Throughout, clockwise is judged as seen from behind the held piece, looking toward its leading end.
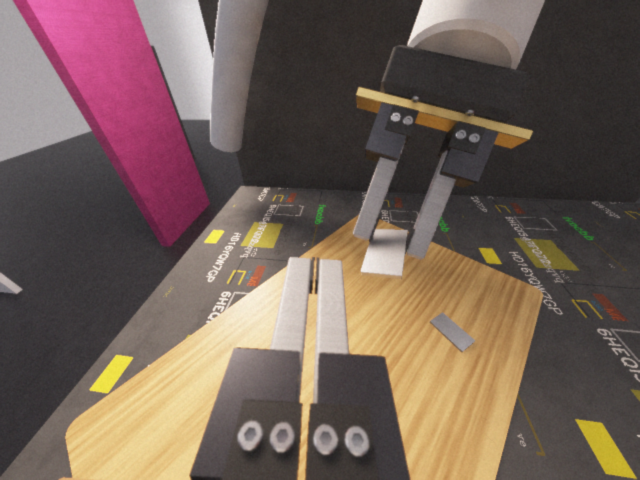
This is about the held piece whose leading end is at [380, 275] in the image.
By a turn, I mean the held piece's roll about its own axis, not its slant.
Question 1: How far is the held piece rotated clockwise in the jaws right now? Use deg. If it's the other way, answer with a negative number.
23
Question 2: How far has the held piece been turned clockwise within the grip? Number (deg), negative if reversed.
23
